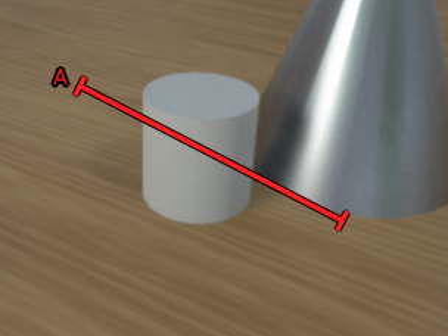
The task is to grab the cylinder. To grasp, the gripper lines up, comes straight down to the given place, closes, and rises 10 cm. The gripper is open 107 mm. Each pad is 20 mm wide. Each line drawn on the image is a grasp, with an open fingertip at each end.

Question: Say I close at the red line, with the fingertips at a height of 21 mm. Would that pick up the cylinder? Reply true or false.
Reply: true
